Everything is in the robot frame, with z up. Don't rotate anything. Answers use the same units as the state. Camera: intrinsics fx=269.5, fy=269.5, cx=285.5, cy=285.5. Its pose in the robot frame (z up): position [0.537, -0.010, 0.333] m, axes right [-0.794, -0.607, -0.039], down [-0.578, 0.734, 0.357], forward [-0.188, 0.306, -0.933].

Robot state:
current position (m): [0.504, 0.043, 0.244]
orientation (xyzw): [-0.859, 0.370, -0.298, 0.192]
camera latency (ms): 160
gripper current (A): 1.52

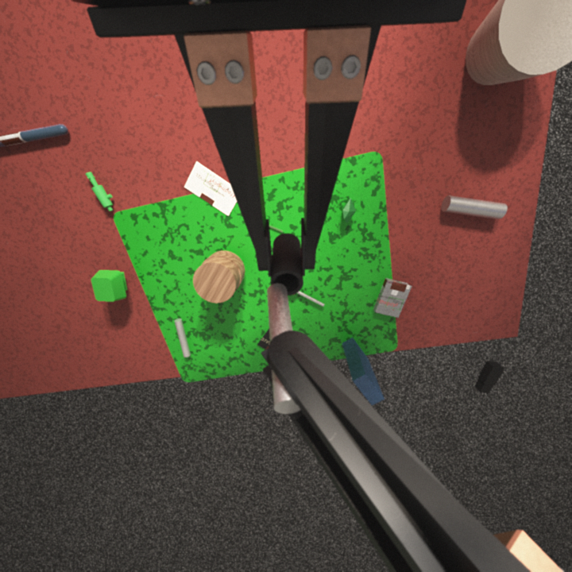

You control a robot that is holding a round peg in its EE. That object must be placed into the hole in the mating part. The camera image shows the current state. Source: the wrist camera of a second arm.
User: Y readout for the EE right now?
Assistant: 0.043 m

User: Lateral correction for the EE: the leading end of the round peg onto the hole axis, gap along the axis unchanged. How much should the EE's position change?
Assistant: [-0.002, -0.006, 0.001]

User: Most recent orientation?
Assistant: [-0.859, 0.370, -0.298, 0.192]

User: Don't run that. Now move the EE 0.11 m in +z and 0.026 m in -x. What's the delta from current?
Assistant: [-0.026, 0.000, 0.110]
